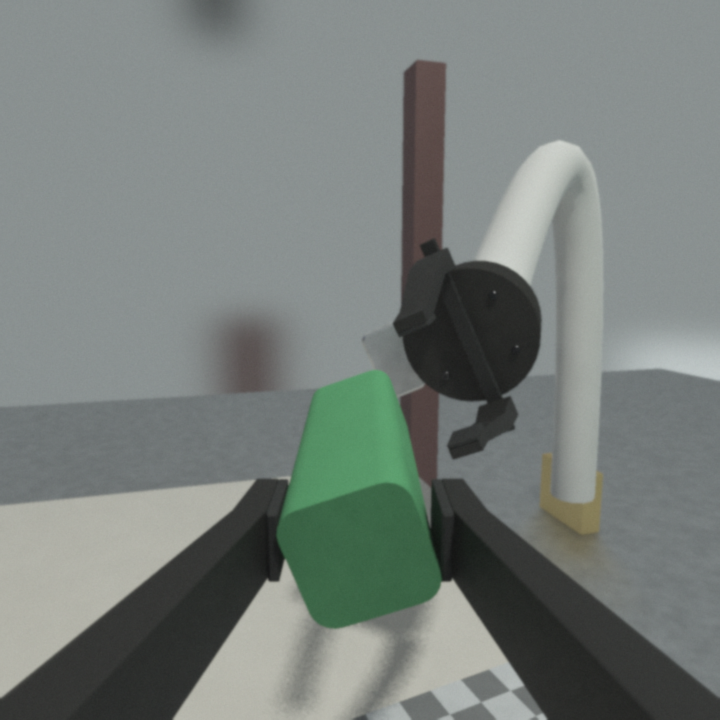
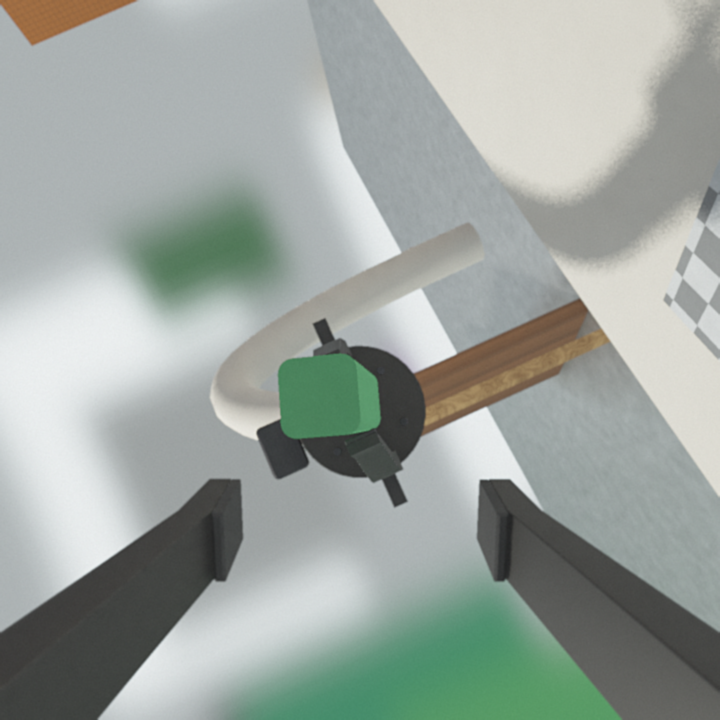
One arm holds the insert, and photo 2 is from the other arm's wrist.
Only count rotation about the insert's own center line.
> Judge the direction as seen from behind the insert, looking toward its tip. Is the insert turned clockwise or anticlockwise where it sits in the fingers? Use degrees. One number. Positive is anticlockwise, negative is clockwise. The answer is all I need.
20
